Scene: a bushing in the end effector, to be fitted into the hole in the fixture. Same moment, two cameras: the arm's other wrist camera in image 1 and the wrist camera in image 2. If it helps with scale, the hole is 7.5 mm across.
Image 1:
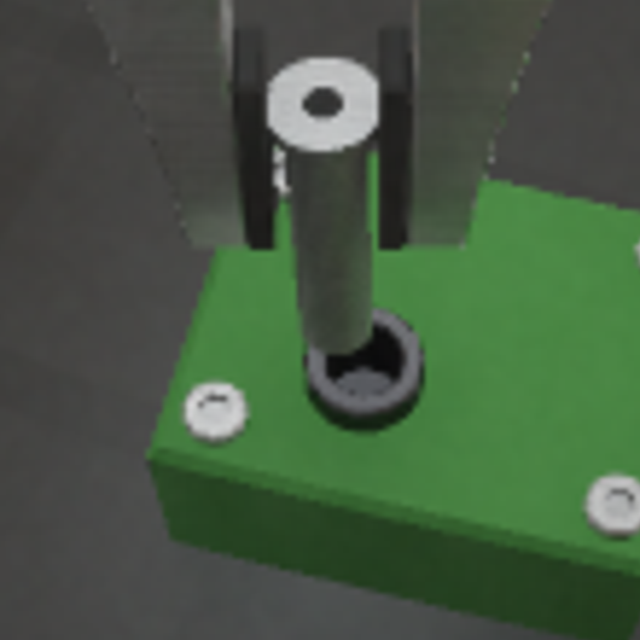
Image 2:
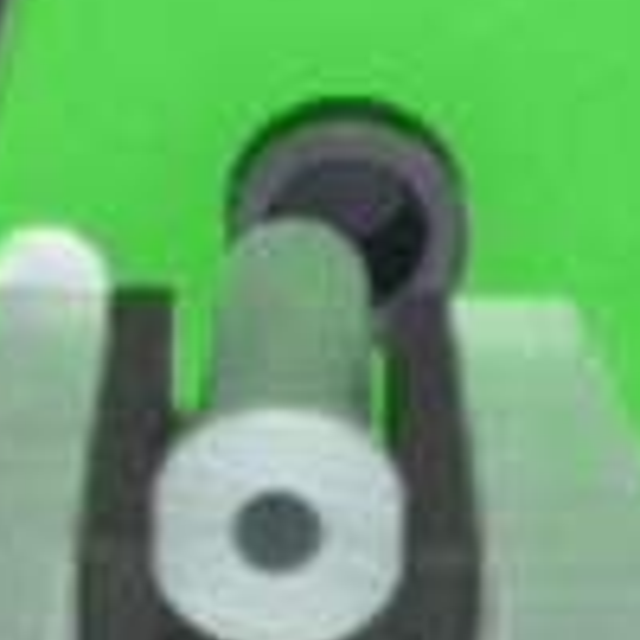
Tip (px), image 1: (336, 323)
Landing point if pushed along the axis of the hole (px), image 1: (337, 356)
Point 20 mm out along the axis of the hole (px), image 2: (355, 406)
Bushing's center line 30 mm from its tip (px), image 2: (278, 514)
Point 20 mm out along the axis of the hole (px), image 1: (364, 257)
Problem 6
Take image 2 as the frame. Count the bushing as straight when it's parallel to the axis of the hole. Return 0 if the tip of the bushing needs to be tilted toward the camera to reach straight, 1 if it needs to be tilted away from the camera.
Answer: 0
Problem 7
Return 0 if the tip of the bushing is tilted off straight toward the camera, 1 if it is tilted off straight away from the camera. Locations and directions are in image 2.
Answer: 1
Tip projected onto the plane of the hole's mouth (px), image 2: (291, 237)
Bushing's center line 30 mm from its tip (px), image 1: (324, 118)
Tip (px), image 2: (292, 290)
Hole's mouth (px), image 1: (364, 358)
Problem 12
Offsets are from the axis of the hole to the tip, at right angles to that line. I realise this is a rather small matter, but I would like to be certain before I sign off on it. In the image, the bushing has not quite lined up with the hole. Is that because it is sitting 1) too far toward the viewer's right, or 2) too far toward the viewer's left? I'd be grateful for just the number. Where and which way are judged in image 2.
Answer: 2
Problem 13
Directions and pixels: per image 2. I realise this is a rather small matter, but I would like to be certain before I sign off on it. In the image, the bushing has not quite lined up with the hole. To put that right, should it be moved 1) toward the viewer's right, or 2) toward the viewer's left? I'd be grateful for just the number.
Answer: 1
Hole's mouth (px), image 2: (346, 240)
